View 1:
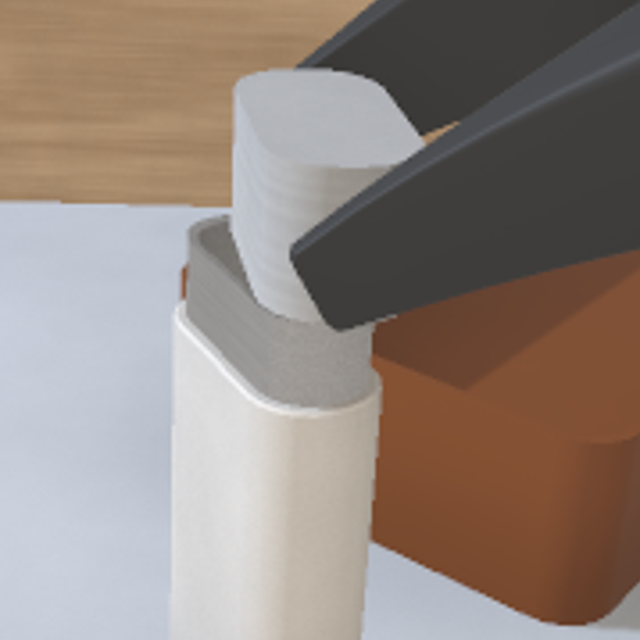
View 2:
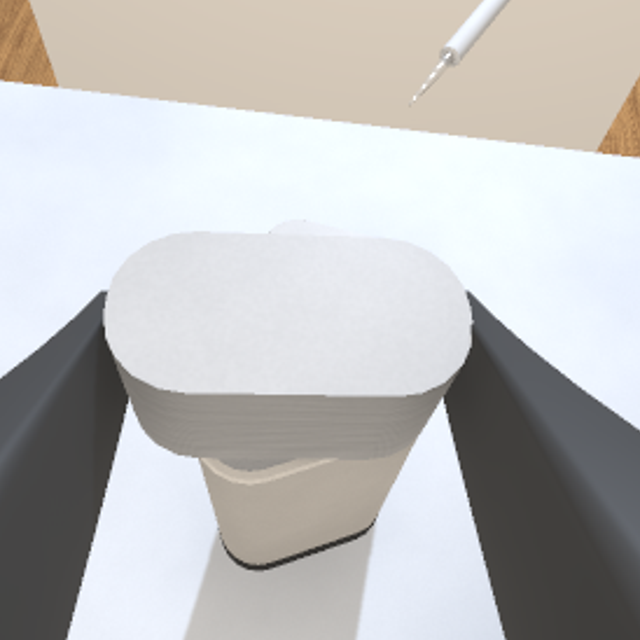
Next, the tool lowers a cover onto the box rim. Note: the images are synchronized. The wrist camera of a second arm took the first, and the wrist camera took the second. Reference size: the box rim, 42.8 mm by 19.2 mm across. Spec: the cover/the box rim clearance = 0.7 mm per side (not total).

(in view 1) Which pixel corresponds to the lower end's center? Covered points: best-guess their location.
[317, 261]

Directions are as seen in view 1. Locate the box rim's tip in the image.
[277, 264]

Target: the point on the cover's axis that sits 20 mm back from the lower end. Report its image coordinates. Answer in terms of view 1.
[323, 142]

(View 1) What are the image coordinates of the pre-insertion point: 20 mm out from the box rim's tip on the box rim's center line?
[282, 149]

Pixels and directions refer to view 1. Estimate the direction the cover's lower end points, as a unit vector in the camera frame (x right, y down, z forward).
[-0.05, 0.91, 0.42]

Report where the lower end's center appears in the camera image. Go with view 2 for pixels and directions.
[283, 387]

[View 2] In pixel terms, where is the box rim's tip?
[319, 367]

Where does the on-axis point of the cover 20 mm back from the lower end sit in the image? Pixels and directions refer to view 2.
[290, 326]

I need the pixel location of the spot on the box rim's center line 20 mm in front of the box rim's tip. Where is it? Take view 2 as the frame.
[327, 305]

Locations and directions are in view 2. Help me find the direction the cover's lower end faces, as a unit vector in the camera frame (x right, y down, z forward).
[-0.08, 0.48, 0.87]

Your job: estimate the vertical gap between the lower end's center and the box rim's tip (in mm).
3.2 mm

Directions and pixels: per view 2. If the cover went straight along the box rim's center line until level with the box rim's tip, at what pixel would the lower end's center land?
[283, 395]

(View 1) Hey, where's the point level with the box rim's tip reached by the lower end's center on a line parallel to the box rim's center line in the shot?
[316, 279]

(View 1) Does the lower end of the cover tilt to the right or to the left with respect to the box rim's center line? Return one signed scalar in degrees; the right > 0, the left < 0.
0

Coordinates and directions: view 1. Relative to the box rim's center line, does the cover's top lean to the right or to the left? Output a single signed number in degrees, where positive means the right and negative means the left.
0

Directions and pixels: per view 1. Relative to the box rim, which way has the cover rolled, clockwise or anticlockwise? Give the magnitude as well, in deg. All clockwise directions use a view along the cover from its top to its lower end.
clockwise, 18°

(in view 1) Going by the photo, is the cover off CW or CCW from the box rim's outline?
It's off 18° CW.

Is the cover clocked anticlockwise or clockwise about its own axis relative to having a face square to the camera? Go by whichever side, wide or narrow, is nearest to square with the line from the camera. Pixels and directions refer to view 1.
anticlockwise

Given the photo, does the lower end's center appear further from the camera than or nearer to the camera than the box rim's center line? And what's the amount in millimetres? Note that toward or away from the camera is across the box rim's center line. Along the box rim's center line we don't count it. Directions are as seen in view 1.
nearer, 4.9 mm

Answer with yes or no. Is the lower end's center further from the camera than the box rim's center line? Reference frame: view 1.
no

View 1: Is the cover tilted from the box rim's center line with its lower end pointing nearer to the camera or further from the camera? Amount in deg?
nearer, 2°

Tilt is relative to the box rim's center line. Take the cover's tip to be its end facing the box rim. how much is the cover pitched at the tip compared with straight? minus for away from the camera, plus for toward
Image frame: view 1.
+2°
